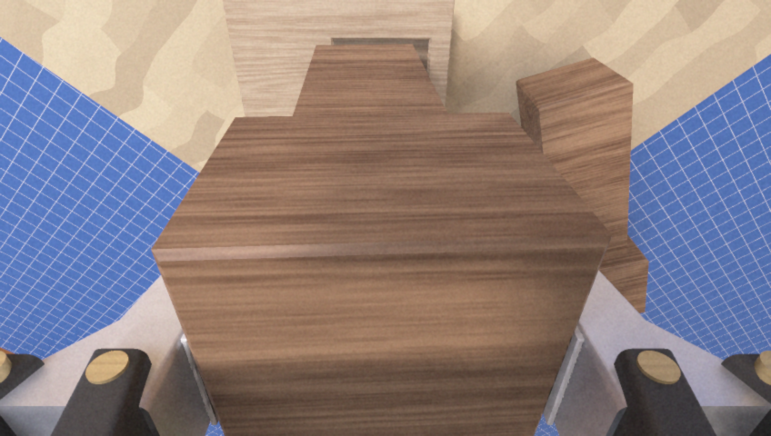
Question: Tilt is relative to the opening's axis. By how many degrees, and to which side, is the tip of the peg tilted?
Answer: 2.8° to the left
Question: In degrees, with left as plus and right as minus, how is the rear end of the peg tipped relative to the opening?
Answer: -2.8°
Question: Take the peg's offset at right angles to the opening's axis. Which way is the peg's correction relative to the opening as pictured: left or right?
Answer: Right
